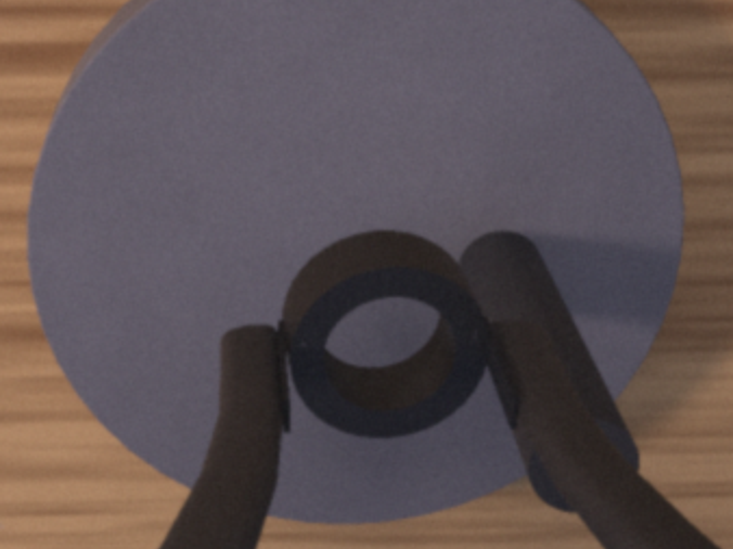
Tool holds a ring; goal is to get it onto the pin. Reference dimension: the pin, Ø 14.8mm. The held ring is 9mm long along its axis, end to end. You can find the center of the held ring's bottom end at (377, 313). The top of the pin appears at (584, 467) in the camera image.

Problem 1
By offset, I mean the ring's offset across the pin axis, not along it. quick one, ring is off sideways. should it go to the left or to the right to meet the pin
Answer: to the right
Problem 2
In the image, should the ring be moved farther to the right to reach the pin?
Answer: Yes
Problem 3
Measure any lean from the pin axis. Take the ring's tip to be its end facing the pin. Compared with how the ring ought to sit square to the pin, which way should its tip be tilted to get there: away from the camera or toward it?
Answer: Away from the camera
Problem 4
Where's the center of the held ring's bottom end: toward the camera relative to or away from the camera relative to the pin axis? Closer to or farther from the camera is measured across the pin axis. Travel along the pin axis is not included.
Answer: toward
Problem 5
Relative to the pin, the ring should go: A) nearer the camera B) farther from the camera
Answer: B
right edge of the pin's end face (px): (638, 450)
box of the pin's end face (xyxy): [528, 419, 639, 513]
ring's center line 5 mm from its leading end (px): (384, 336)
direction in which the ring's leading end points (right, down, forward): [-0.07, -0.39, 0.92]
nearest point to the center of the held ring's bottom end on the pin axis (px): (594, 490)
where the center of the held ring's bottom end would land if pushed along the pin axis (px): (372, 293)
